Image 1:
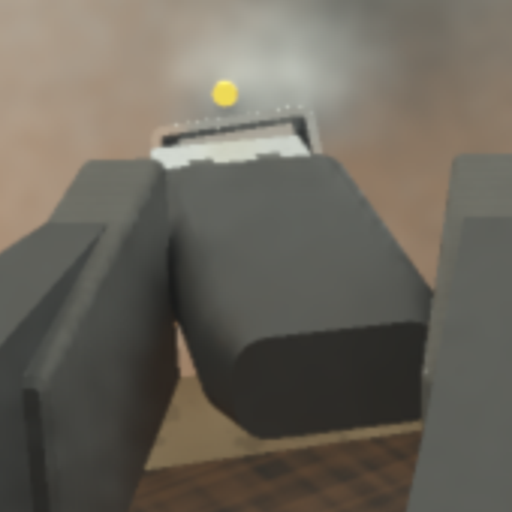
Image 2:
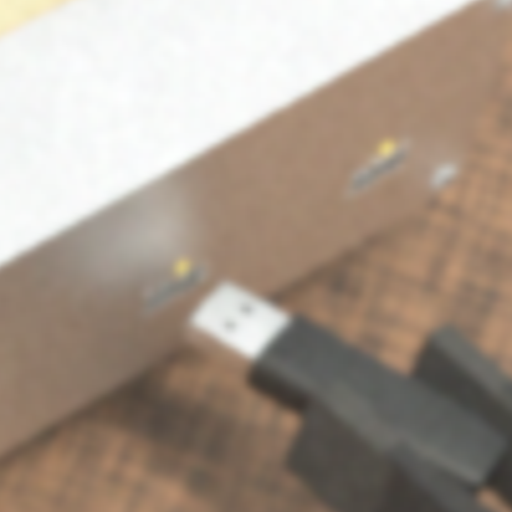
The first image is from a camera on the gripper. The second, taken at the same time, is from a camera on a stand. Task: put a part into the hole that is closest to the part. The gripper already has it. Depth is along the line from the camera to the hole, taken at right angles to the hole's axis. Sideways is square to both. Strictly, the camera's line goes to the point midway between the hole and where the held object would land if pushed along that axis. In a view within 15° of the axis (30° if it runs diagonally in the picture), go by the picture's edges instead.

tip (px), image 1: [226, 168]
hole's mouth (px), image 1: [237, 152]
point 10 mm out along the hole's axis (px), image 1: [222, 191]
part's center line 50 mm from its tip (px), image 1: [339, 378]
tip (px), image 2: [204, 309]
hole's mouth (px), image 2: [175, 287]
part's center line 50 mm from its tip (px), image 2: [488, 473]
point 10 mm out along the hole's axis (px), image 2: [219, 327]
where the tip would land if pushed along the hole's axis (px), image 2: [176, 284]
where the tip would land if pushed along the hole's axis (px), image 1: [236, 144]
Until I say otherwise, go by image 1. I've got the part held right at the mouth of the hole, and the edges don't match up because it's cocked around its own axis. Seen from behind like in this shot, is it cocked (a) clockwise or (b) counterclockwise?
a
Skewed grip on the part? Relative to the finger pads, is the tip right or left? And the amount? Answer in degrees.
left, 15.5°
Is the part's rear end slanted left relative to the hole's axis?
no
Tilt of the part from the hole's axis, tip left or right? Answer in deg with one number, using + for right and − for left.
-12.9
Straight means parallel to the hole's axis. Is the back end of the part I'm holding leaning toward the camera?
Yes.
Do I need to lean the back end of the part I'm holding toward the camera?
No.
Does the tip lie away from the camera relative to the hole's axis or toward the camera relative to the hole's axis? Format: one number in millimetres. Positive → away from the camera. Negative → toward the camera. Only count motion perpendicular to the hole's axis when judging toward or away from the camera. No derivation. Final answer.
-1
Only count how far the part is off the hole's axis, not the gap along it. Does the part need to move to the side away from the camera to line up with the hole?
Yes
